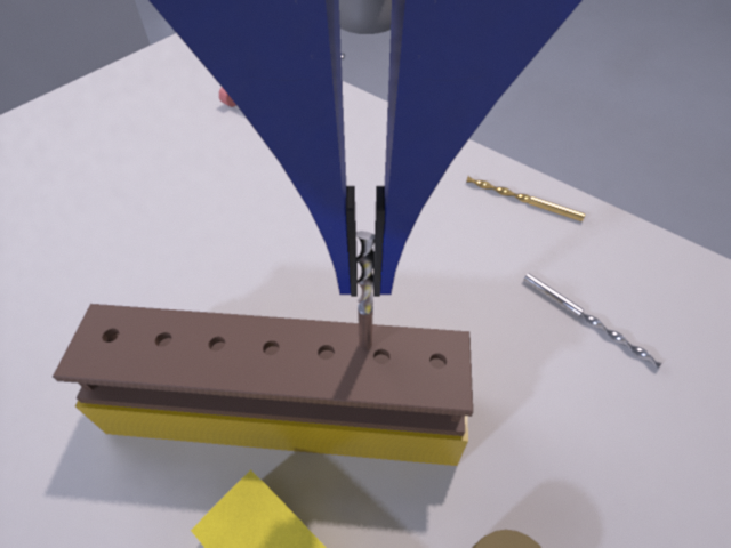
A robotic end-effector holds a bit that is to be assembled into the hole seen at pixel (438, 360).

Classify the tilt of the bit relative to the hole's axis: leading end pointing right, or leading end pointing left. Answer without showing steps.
Left

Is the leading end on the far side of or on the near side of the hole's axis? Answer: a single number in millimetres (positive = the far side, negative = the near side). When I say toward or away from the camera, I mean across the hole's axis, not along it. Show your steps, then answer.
Leading end at [365, 344], hole at [438, 360]
Gap along the axis ≈ 0.5 mm
Pushed straight in, it lands at [365, 345]
Its miss has a component of 7.5 px to the far side
Scale that way ≈ 2.47 px/mm
Offset = 7.5 / 2.47 = 3.0 mm
Final answer: 3.0

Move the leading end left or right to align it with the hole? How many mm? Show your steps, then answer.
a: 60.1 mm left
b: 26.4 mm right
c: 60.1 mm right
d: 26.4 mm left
Leading end at [365, 344], hole at [438, 360]
Gap along the axis ≈ 0.5 mm
Pushed straight in, it lands at [365, 345]
Its miss has a component of 74.1 px left
Scale that way ≈ 2.81 px/mm
Offset = 74.1 / 2.81 = 26.4 mm
Final answer: b

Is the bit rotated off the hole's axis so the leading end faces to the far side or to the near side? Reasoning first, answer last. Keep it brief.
If it were straight, the bit would be seen about 30° from end-on
It's seen about 20° from end-on
Its upper end leans 30 - 20 = 10° to the near side, so its leading end points to the far side
Final answer: Far side

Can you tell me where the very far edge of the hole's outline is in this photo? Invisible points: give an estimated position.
[438, 353]

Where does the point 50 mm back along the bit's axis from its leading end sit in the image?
[365, 280]

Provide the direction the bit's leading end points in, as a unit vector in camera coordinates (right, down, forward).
[0.00, 0.47, 0.88]

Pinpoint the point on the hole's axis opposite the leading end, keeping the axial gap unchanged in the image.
[438, 360]
